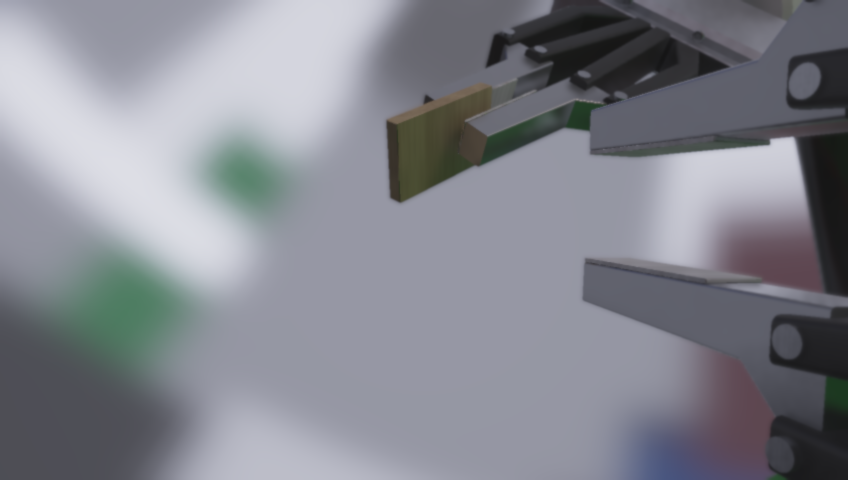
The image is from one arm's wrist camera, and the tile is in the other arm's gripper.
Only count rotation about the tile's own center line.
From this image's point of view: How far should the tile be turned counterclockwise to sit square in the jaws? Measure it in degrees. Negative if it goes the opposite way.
-14
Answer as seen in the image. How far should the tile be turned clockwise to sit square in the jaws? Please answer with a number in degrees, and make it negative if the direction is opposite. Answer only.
14
